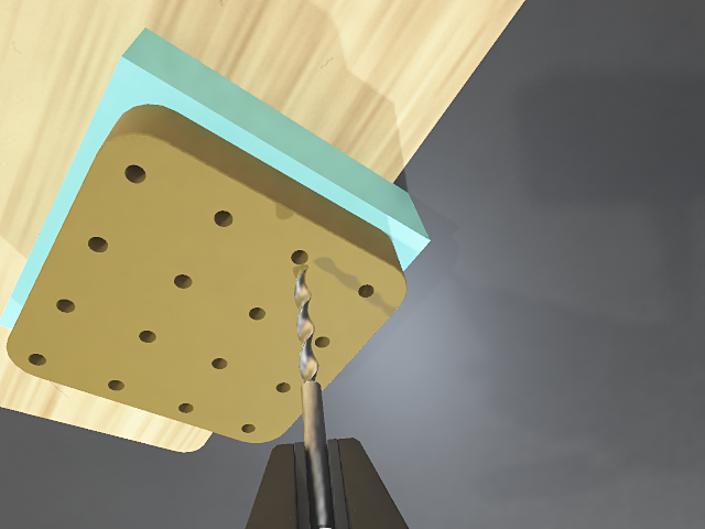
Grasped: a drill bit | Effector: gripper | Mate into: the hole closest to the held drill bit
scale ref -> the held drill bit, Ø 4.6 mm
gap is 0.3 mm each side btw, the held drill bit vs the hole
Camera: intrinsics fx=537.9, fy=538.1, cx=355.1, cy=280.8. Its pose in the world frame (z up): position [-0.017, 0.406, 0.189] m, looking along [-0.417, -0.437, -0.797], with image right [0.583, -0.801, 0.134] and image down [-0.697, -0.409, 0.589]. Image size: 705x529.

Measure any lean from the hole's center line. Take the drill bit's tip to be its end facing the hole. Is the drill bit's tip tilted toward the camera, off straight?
Yes.
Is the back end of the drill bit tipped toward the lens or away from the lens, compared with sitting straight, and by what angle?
Away from the lens, 7.9°
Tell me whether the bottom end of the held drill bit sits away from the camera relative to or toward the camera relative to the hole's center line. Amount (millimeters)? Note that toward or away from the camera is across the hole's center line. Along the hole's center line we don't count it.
toward, 3 mm
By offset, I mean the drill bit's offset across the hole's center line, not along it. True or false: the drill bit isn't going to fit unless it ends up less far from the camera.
False
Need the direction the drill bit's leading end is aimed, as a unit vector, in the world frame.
[0.11, 0.08, -0.99]
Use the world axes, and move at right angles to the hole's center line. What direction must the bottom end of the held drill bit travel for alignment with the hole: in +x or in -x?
-x
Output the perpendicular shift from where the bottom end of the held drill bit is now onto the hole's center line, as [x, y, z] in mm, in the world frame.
[-2.6, -1.9, 0.0]
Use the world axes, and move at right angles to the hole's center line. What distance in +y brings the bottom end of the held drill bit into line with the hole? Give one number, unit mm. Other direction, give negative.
-2
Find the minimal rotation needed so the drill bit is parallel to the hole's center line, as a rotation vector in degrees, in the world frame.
[-5, 6, 0]
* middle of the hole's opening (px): [299, 257]
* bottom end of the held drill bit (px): [300, 267]
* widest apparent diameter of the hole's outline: 17 px
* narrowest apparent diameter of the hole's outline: 14 px
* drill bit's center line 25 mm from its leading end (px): [306, 337]
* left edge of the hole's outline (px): [291, 258]
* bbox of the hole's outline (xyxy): [291, 250, 308, 264]
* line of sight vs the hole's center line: 33.7 degrees
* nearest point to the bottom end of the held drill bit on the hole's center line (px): [301, 277]
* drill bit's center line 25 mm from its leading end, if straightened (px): [306, 327]
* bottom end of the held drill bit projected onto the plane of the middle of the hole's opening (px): [298, 248]
